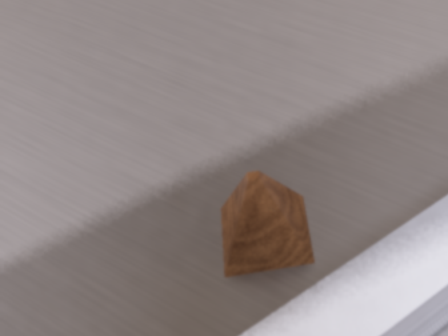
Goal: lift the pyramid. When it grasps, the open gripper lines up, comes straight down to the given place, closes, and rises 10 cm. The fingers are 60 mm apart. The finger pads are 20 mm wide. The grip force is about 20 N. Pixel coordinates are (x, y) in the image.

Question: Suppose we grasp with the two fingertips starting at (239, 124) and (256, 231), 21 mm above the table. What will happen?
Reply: It's held firmly, and lifts cleanly.
